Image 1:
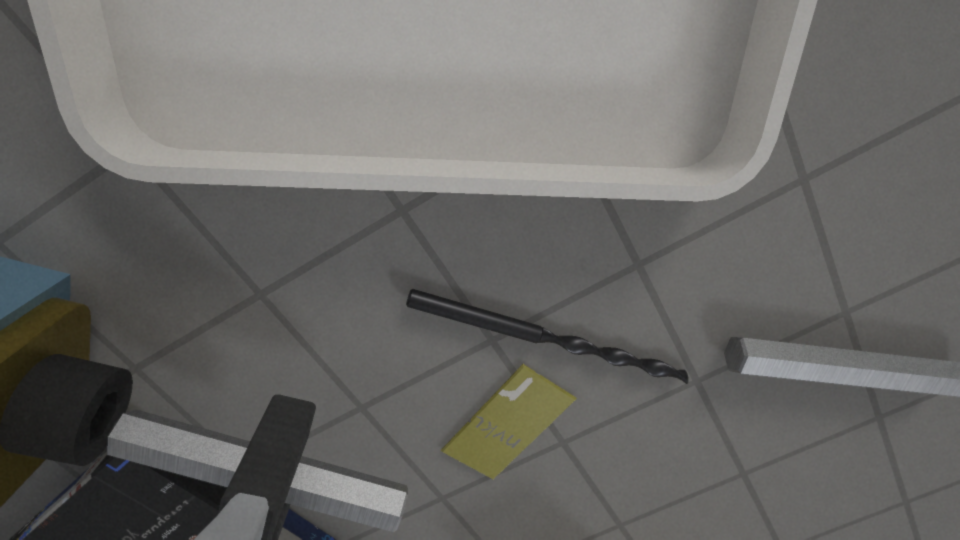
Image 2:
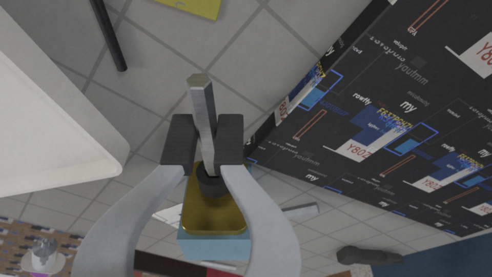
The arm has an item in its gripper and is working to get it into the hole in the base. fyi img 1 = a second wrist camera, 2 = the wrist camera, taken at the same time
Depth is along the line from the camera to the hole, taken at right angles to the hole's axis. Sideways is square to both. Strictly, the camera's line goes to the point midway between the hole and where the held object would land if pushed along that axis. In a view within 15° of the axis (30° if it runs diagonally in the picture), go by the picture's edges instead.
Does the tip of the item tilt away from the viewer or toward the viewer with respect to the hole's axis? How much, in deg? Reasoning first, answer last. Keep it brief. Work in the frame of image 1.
If it were straight, the item would be seen about 71° from end-on
It's seen about 68° from end-on
Its rear end leans 71 - 68 = 3° toward the viewer, so its tip points away from the viewer
=> 3° away
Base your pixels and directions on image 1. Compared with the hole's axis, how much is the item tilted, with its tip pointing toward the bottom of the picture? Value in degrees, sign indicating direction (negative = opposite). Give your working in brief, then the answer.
Tip at [119, 430]
50 mm back along its center line: [388, 504]
If it were straight, that would be at [392, 487]
The difference has a component of 17.0 px toward the bottom of the picture
At about 5.76 px/mm, that's 17.0 / 5.76 = 3.0 mm
Its rear end leans asin(3.0 / 50) = 3° that way, so its tip points toward the top of the picture
=> -3
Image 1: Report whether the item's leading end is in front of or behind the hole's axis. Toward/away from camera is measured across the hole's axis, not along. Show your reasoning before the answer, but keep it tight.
Image 1: tip at [119, 430], hole at [105, 416]
Image 2: tip at [214, 169], hole at [214, 170]
Let g be the gap along the axis, d the offset away from image 1's camera, and s the offset downward in image 1
s ≈ 1.9 mm
In image 1 it looks 2.9 mm out along the axis: 0.94 g + 0.34 d = 2.9
In image 2 it looks 0.3 mm across the axis (right is positive): 0.86 d + 0.51 s = 0.3
Solving: g = 3.4 mm, d = -0.8 mm
=> In front
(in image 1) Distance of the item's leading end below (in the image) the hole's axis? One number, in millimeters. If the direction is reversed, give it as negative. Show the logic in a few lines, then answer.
Tip at [119, 430], hole at [105, 416]
Gap along the axis ≈ 3.4 mm
Pushed straight in, it lands at [98, 426]
Its miss has a component of 11.7 px toward the bottom of the picture
Scale that way ≈ 6.27 px/mm
Offset = 11.7 / 6.27 = 1.9 mm
=> +1.9
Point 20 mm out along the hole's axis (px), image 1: [220, 440]
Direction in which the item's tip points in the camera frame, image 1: [-0.95, -0.31, -0.09]
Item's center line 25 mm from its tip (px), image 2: [208, 136]
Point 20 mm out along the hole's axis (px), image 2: [209, 142]
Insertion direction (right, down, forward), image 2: [0.00, 0.67, 0.74]
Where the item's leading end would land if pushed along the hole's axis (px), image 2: [215, 173]
